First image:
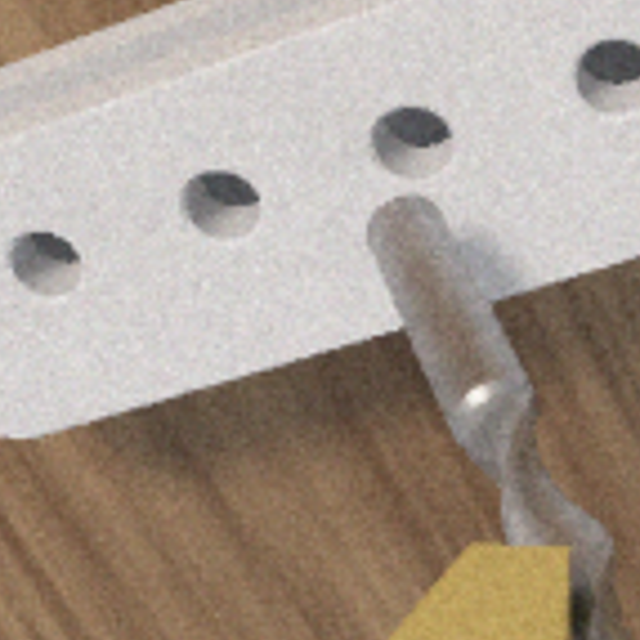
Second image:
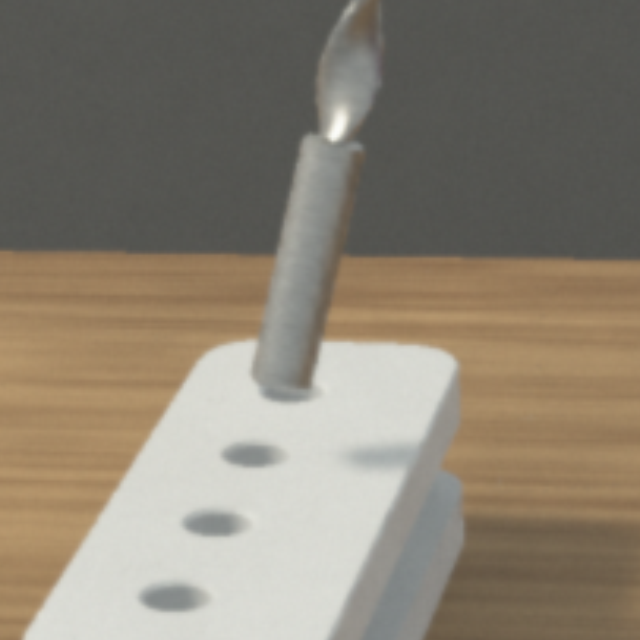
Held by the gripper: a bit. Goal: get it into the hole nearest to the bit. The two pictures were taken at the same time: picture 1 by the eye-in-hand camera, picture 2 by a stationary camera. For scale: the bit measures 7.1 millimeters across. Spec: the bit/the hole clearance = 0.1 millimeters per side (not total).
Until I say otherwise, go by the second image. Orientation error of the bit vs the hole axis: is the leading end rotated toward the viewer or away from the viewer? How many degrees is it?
Toward, 15 degrees
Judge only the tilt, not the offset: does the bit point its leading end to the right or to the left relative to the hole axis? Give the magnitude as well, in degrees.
Left, 15 degrees
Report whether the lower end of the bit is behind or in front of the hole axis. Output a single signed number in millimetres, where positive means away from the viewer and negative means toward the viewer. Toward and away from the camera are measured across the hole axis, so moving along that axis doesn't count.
-2.0
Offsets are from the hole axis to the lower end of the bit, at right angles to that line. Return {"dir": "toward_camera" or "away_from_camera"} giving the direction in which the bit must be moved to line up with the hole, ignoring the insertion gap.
{"dir": "away_from_camera"}
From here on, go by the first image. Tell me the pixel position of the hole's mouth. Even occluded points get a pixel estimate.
(413, 146)
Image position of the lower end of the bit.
(402, 225)
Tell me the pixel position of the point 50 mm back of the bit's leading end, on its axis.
(592, 609)
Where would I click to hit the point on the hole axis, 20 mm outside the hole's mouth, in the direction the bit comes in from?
(388, 255)
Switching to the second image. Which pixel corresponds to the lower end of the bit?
(279, 388)
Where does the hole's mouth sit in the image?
(257, 453)
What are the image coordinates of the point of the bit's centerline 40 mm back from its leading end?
(357, 41)
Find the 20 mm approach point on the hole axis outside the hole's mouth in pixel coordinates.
(250, 289)
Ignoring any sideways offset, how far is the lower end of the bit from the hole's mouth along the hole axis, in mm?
8.7 mm
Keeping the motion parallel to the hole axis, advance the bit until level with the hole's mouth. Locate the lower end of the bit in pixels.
(282, 458)
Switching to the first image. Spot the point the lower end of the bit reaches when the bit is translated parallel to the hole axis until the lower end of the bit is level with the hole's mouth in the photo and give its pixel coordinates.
(413, 179)
